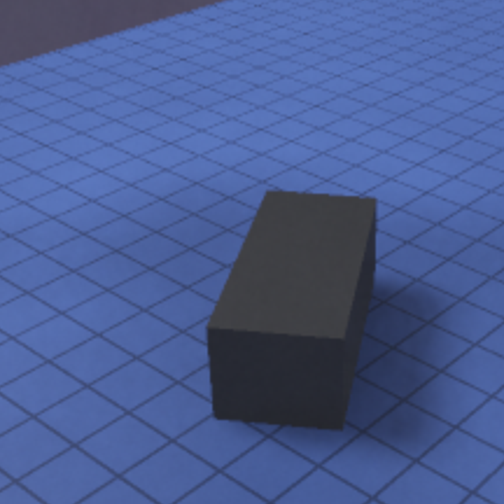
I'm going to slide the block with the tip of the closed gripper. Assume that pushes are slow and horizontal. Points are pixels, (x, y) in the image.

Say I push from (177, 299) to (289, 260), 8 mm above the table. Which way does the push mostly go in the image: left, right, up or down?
right

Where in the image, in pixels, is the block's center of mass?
(301, 300)

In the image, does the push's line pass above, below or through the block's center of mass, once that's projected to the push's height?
Above it

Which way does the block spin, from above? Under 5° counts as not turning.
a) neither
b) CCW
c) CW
c
